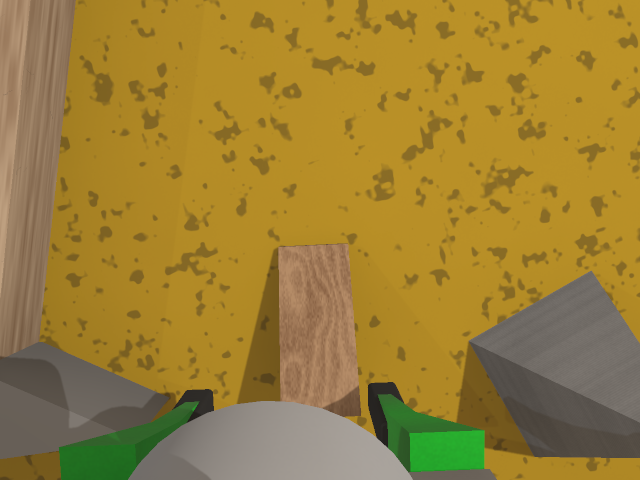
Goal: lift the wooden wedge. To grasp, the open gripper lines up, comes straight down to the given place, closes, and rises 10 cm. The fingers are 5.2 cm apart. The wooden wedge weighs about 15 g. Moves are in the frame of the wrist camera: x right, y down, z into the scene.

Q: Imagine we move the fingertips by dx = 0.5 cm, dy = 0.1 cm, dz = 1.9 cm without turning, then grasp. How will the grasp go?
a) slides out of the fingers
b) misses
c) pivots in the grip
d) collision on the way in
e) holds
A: e
